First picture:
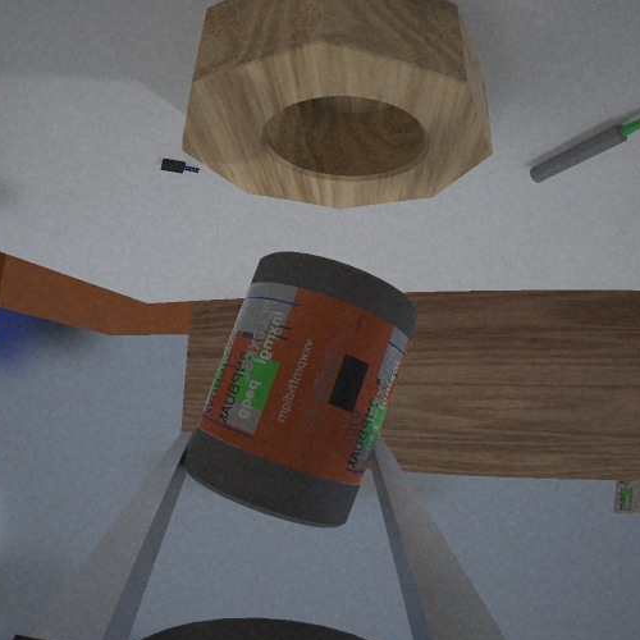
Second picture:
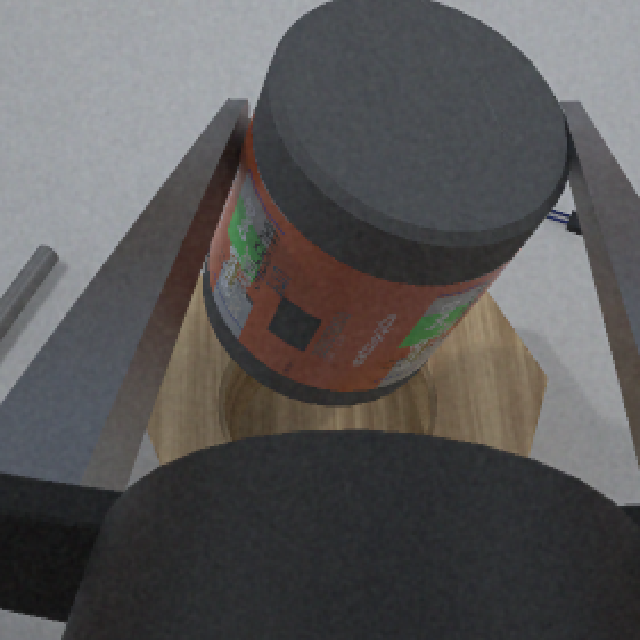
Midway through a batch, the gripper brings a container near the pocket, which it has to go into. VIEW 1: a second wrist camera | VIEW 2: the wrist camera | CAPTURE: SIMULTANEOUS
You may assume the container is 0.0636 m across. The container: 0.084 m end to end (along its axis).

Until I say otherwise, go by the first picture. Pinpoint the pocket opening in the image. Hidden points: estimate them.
(345, 144)
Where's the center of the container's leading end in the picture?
(339, 286)
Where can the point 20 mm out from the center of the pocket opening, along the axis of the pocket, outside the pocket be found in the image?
(344, 187)
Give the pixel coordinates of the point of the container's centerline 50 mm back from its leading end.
(294, 411)
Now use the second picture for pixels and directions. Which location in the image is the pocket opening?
(327, 401)
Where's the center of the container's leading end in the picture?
(321, 297)
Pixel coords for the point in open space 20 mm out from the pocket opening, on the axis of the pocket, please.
(325, 376)
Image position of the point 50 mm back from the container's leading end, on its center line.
(377, 196)
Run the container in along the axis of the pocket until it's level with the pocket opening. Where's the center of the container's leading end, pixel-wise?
(327, 385)
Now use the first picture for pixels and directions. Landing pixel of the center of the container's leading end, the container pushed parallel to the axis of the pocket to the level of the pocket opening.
(344, 151)
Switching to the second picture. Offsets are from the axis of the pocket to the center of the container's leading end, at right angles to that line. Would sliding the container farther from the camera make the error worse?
Yes
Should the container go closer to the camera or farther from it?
Closer
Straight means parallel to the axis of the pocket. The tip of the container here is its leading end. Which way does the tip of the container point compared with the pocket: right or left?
Left
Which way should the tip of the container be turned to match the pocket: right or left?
Right
